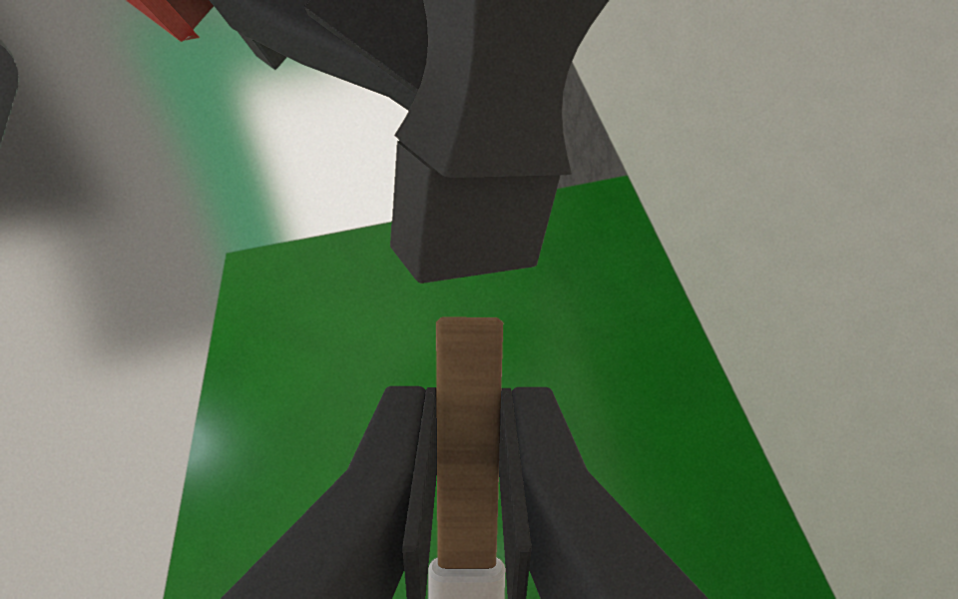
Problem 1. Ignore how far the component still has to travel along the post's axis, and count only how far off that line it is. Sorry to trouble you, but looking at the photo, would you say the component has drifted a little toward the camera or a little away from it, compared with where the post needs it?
toward
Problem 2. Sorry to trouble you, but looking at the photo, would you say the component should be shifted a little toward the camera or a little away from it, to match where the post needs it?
away
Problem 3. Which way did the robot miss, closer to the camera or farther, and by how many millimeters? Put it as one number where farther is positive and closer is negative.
-8.4 mm
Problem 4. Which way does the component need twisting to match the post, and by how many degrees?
Clockwise, 31°
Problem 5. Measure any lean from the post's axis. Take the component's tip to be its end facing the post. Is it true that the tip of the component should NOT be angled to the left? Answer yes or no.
yes
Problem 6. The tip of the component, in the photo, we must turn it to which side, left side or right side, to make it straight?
right
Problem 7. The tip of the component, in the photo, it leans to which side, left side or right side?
left
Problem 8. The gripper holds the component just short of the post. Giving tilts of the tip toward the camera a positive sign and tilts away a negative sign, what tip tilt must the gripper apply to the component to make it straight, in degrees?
+20°
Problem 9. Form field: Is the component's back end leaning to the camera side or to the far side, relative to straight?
The back end leans 20° to the camera side.
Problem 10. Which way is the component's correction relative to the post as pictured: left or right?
Right
